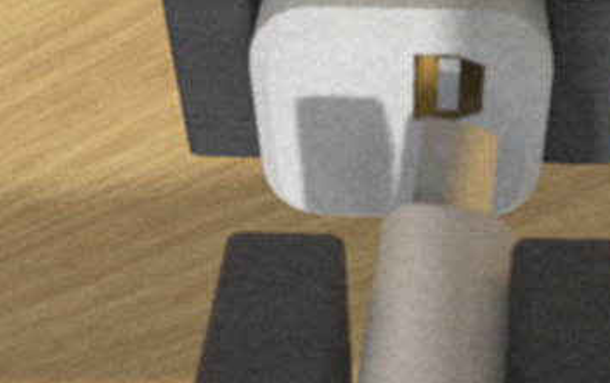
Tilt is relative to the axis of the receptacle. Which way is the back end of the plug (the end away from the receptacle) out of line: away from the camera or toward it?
Away from the camera
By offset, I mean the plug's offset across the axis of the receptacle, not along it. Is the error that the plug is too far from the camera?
No
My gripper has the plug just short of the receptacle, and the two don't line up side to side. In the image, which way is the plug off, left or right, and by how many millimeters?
Right, 0.8 mm
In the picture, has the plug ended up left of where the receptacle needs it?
No
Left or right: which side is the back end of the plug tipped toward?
Left
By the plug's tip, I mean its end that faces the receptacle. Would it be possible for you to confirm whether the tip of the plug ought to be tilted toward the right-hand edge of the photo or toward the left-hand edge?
It ought to be tilted toward the left-hand edge.
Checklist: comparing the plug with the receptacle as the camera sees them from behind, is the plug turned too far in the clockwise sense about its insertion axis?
Yes
